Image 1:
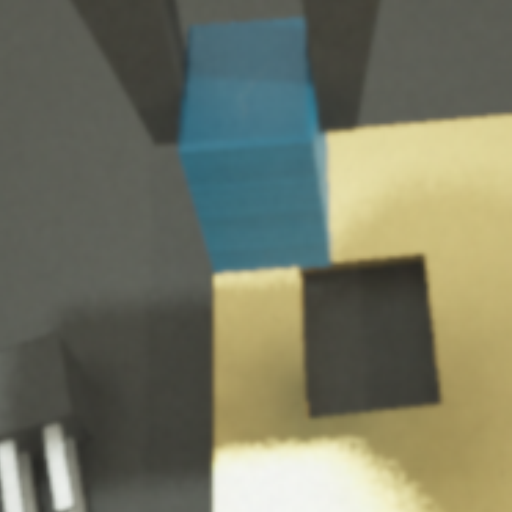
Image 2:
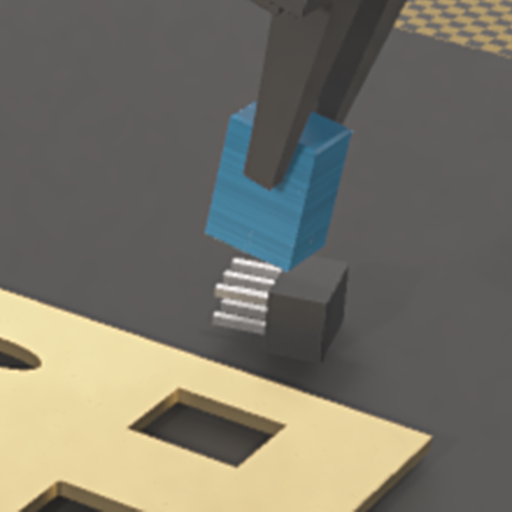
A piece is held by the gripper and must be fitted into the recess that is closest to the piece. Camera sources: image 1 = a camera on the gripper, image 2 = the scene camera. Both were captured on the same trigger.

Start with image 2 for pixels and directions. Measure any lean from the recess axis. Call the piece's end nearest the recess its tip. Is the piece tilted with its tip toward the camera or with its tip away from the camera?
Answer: It's tilted 3° with its tip away from the camera.

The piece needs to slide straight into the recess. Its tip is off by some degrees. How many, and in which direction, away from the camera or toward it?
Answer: 3 degrees, away from the camera.

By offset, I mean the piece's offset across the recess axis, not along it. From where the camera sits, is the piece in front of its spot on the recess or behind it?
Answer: behind

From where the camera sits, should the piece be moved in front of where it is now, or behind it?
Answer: in front

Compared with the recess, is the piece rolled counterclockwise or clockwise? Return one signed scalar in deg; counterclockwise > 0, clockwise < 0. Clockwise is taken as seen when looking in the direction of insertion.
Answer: -1

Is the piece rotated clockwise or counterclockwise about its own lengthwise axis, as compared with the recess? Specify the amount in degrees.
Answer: 1 degree clockwise

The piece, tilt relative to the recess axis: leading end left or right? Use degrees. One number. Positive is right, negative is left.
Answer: -7
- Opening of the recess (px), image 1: (368, 332)
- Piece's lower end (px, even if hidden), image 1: (274, 210)
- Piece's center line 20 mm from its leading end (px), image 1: (258, 132)
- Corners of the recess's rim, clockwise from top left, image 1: (298, 265), (425, 252), (442, 404), (305, 419)
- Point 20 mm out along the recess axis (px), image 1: (363, 291)
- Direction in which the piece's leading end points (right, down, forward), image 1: [0.01, 0.67, 0.74]
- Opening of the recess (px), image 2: (207, 426)
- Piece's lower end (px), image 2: (264, 241)
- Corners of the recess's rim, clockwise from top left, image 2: (125, 428), (178, 387), (287, 425), (237, 468)
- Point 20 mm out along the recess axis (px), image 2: (213, 351)
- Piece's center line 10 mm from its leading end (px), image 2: (272, 205)
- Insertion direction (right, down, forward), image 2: [-0.05, 0.94, 0.35]
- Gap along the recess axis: 45.2 mm
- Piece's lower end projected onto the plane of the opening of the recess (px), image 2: (249, 411)
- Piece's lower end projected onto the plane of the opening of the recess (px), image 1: (301, 315)
